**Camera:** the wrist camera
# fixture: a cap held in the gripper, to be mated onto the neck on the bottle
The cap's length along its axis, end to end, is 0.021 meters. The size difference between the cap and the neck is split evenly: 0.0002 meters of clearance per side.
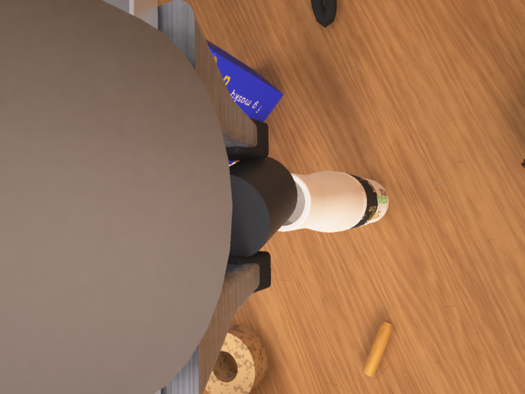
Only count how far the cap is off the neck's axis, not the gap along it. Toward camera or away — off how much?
2.2 mm away from the camera.
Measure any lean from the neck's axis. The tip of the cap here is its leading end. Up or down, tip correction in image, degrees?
Down 18°
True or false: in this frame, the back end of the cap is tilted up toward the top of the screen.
False
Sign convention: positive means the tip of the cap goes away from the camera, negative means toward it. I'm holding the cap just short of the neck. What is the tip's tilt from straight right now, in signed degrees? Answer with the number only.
2
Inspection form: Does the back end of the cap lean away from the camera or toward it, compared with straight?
The back end leans 2° toward the camera.
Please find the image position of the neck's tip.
[282, 201]
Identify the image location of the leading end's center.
[261, 192]
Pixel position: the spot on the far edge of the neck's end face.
[255, 200]
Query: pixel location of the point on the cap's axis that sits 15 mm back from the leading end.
[238, 209]
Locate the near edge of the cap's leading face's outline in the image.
[297, 192]
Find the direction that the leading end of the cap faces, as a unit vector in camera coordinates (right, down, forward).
[0.38, -0.28, 0.88]
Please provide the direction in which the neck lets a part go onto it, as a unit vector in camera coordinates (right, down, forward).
[0.43, 0.03, 0.90]
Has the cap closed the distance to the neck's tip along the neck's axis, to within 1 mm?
no
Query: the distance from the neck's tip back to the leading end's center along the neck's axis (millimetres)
9.6 mm
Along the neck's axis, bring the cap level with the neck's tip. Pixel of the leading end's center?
[275, 192]
